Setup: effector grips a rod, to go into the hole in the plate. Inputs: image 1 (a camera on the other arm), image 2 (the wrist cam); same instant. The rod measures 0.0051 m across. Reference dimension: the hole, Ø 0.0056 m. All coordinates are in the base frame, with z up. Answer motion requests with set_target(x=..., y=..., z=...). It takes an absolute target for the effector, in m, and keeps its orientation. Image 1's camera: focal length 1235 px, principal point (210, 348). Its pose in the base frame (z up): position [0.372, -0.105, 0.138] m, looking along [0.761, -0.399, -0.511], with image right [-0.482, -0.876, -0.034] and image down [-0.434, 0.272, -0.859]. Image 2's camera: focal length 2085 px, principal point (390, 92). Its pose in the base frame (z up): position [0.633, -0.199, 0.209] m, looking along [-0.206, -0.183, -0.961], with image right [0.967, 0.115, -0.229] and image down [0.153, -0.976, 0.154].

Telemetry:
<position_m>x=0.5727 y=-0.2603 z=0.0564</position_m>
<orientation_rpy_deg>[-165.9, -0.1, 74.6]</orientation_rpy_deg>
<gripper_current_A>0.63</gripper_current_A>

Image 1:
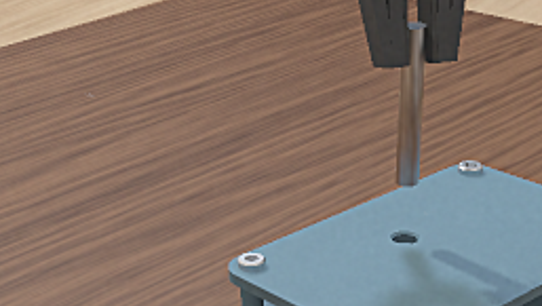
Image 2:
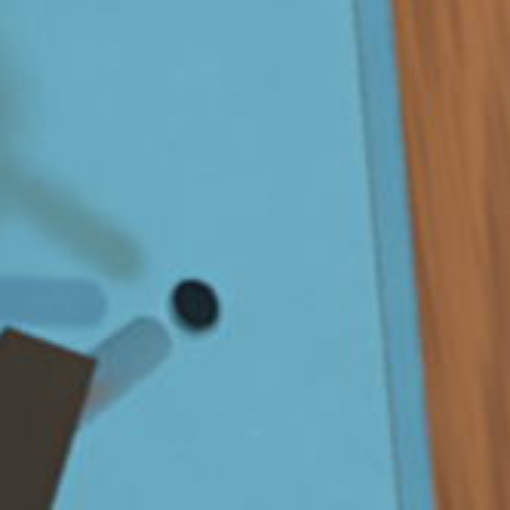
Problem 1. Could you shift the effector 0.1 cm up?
set_target(x=0.5727, y=-0.2603, z=0.0574)

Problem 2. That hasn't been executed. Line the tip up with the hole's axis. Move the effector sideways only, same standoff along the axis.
set_target(x=0.5726, y=-0.2605, z=0.0564)
